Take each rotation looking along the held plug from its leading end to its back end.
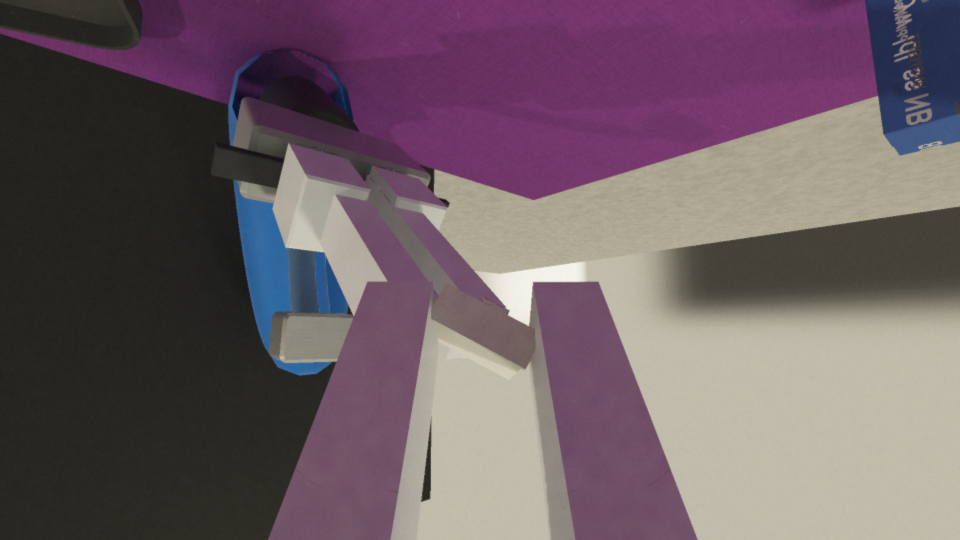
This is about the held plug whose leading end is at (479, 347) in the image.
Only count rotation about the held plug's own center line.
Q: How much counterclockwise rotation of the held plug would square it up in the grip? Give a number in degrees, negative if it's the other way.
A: -28
